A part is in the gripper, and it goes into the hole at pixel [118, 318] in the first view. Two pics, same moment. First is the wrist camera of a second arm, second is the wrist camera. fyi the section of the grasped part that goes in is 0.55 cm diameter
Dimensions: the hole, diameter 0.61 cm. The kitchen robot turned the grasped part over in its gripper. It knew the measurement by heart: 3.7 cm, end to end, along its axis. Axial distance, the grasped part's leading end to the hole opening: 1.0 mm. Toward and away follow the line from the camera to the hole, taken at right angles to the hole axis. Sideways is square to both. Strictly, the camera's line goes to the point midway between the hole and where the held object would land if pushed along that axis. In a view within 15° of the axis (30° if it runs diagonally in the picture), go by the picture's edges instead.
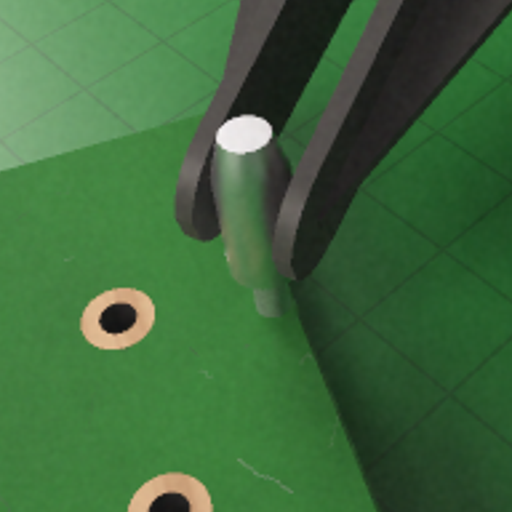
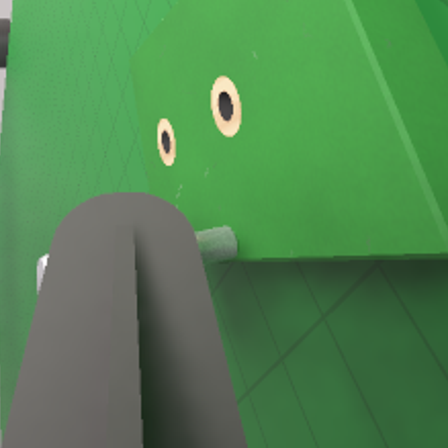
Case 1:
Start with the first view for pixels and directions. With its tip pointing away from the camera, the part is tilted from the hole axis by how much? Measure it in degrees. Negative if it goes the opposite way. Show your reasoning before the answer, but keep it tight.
If it were straight, the part would be seen about 36° from end-on
It's seen about 40° from end-on
Its rear end leans 40 - 36 = 4° away from the camera, so its tip points toward the camera
Final answer: -4

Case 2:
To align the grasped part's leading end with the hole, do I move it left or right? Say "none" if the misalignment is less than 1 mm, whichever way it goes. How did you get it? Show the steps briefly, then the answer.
Tip at (274,307), hole at (118,318)
Gap along the axis ≈ 1.0 mm
Pushed straight in, it lands at (274,311)
Its miss has a component of 153.8 px right
Scale that way ≈ 6.42 px/mm
Offset = 153.8 / 6.42 = 24.0 mm
Final answer: Left
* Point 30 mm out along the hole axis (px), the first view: (76,193)
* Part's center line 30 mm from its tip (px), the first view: (250,169)
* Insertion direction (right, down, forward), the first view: [0.06, 0.70, 0.71]
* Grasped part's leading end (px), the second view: (232,241)
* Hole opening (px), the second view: (225,105)
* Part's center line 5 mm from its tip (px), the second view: (210,246)
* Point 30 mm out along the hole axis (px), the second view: (80,120)
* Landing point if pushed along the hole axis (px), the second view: (237,240)
